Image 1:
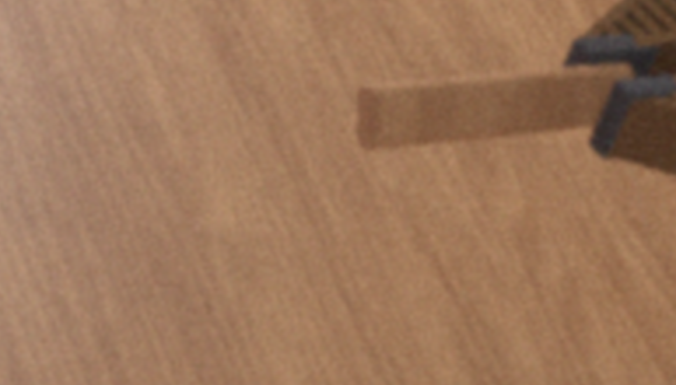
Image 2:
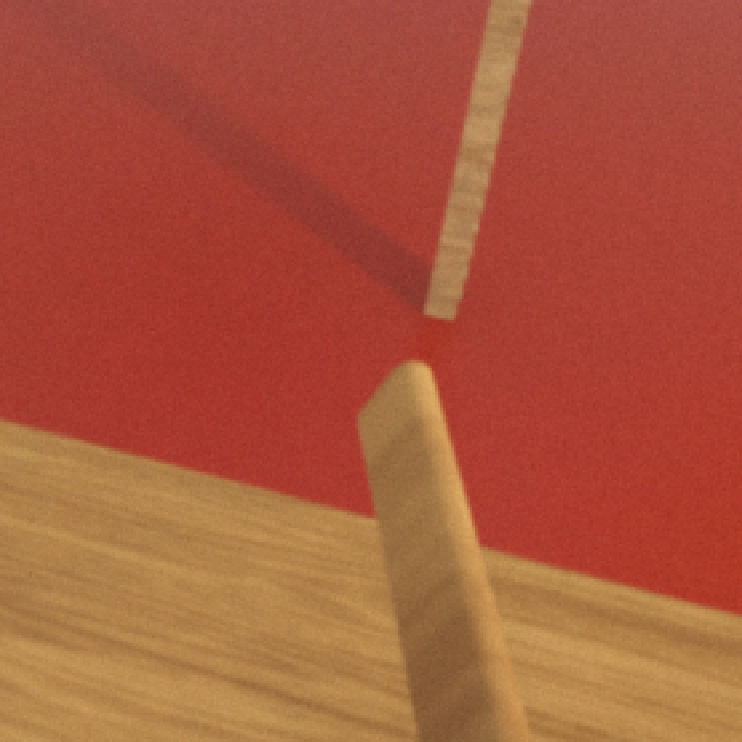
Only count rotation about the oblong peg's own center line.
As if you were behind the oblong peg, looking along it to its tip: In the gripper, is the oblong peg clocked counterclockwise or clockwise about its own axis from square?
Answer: clockwise
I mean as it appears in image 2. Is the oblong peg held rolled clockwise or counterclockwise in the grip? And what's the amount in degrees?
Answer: 24° clockwise
